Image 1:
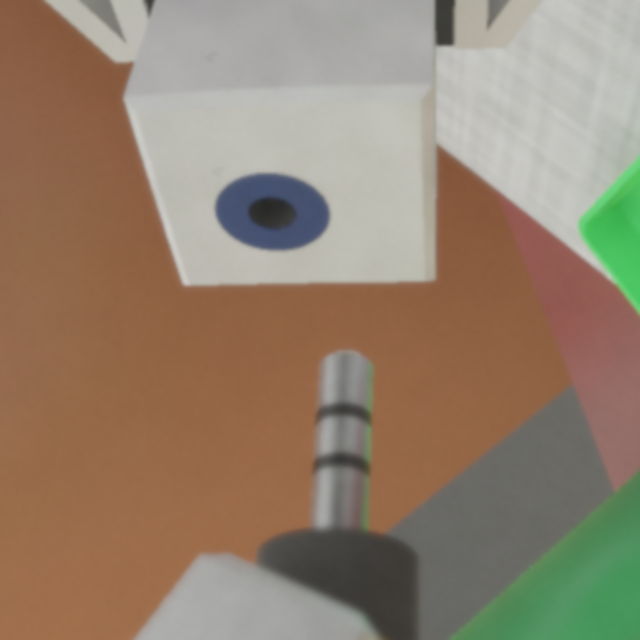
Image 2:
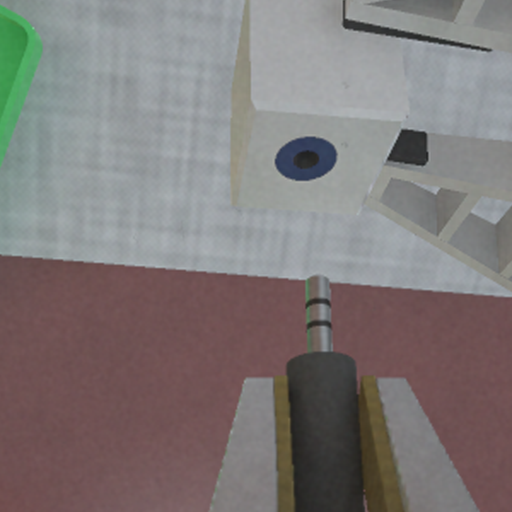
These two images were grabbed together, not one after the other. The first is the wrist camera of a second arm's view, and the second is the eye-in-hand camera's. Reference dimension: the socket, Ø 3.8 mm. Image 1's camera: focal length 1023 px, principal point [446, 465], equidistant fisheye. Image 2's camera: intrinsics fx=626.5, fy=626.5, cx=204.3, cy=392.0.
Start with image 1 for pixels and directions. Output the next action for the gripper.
Shift the grasped audio plug 6.3 mm left and 3.8 mm to the far side. Then push it straight in.
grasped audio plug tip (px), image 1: [346, 361]
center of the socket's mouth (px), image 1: [272, 213]
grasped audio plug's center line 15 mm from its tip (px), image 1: [337, 576]
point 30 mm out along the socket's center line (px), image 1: [229, 579]
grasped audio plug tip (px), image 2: [317, 278]
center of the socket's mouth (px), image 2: [305, 159]
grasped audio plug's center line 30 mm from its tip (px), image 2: [324, 479]
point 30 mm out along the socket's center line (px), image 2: [315, 345]
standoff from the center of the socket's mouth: 15.7 mm
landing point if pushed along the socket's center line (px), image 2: [312, 192]
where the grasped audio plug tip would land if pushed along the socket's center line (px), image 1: [358, 187]
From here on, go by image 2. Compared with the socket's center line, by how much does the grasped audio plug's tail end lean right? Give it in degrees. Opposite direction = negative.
-0.9
